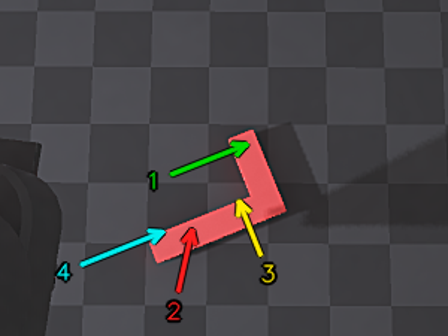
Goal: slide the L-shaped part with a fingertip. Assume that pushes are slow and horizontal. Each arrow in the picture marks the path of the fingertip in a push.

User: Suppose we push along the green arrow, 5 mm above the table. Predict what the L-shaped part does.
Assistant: It slides, and turns clockwise by about 20° (seen from above).
